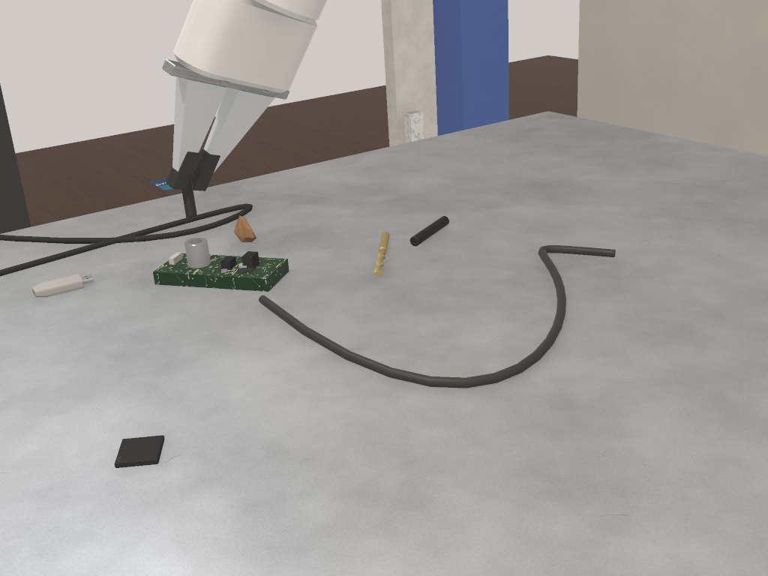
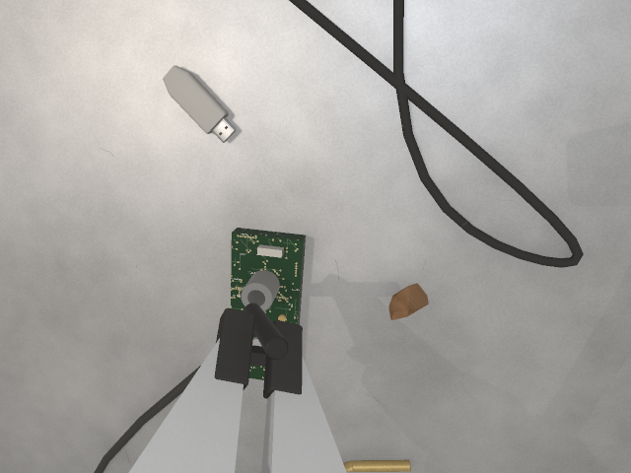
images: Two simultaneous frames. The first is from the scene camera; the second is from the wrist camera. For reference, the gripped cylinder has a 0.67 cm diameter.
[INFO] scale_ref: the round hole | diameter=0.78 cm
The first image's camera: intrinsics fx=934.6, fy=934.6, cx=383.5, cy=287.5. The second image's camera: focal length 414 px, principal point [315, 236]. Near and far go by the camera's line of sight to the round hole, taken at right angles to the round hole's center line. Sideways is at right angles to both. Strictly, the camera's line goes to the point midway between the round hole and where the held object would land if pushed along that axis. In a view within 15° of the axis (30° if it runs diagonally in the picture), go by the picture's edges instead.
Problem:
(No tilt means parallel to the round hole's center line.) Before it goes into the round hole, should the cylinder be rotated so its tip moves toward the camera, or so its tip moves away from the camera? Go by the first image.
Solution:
It should be rotated so its tip moves away from the camera.

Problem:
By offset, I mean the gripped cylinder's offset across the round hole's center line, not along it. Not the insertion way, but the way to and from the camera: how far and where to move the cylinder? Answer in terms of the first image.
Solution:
2.6 mm closer to the camera

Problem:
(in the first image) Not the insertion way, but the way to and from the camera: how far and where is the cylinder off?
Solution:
2.6 mm too far from the camera

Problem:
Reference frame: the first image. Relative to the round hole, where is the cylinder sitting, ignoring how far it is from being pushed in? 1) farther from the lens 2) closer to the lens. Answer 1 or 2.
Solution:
1
